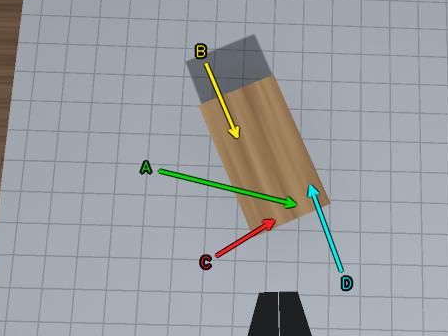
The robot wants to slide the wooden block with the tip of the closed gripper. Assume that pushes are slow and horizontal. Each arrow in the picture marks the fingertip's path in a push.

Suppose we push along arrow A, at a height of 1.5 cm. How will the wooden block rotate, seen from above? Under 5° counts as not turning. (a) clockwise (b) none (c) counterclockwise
c

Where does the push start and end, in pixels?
From [159, 171] to [294, 204]
